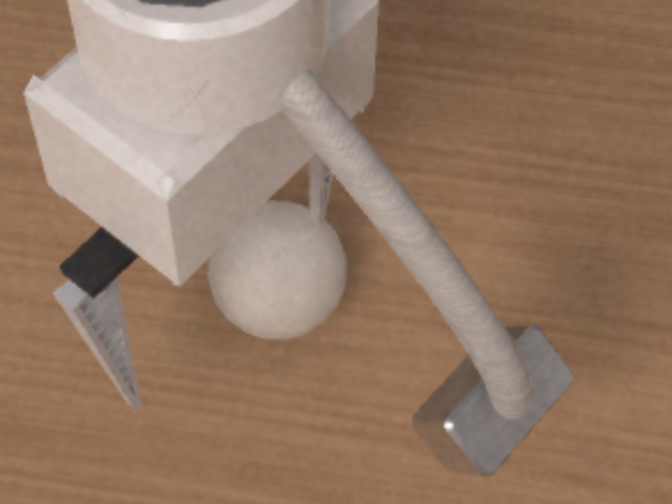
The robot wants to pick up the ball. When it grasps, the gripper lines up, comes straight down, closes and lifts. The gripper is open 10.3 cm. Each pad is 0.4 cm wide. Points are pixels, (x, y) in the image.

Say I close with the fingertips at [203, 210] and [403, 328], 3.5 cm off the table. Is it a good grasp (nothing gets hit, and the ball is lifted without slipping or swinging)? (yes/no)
yes
